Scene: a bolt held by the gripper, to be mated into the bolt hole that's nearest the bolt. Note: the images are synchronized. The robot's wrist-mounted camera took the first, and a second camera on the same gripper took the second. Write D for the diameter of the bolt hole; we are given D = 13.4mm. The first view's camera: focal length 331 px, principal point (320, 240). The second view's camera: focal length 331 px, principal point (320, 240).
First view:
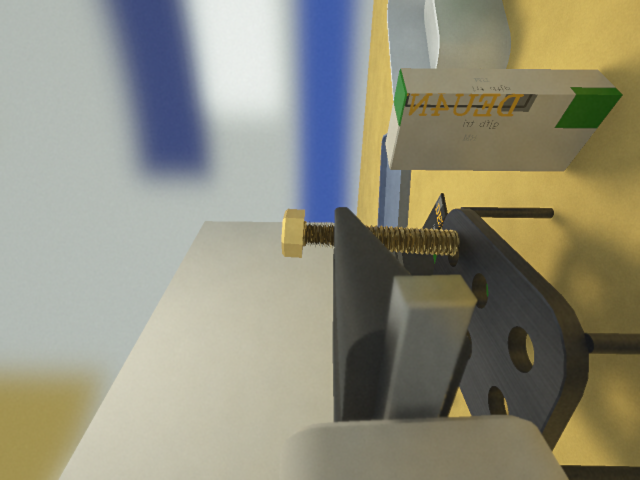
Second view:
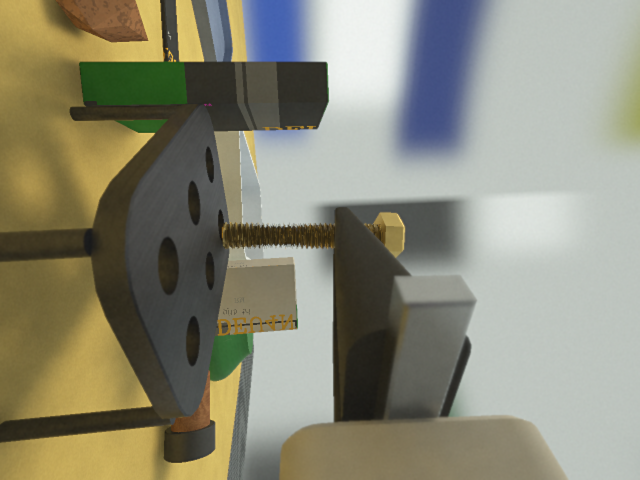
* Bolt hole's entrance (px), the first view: (453, 252)
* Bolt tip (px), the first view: (454, 243)
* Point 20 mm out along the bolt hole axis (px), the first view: (409, 251)
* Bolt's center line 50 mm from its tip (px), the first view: (344, 236)
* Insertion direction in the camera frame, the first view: [1.00, 0.01, -0.01]
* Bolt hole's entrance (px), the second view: (221, 225)
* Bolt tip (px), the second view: (224, 235)
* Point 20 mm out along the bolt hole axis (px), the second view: (269, 222)
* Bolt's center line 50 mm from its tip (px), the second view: (339, 236)
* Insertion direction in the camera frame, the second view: [-0.99, 0.05, -0.10]
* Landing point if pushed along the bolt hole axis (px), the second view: (223, 235)
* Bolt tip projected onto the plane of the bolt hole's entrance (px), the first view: (455, 243)

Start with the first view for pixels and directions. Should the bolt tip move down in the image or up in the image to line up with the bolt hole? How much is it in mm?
Down, 4.2 mm

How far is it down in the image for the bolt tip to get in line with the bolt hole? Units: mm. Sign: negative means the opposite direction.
4.2

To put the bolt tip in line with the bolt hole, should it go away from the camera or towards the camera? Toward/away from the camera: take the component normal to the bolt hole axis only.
Away

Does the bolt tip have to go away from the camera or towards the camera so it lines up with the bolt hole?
Away

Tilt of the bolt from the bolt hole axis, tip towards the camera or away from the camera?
Away

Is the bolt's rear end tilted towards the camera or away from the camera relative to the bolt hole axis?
Towards

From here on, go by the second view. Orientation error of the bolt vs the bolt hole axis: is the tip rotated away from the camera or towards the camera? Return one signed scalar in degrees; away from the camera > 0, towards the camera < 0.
-1
